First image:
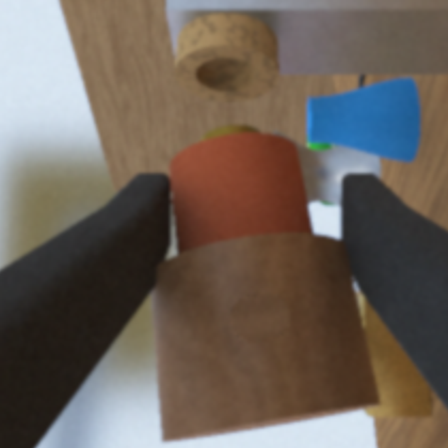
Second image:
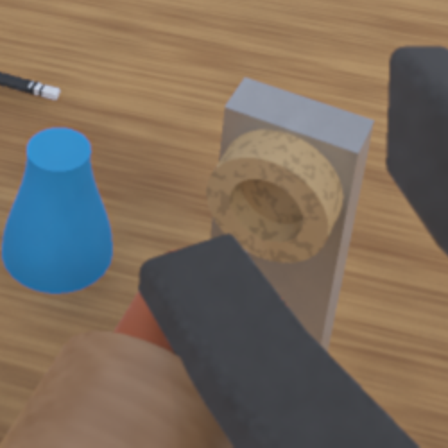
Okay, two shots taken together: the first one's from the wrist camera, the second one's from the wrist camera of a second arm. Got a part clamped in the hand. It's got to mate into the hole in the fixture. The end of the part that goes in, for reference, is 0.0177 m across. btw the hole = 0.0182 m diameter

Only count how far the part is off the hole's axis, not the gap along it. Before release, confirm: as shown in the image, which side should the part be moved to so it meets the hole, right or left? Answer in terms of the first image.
Left
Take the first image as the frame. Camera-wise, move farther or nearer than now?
Farther
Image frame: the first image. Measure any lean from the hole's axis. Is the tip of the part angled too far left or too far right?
Too far left
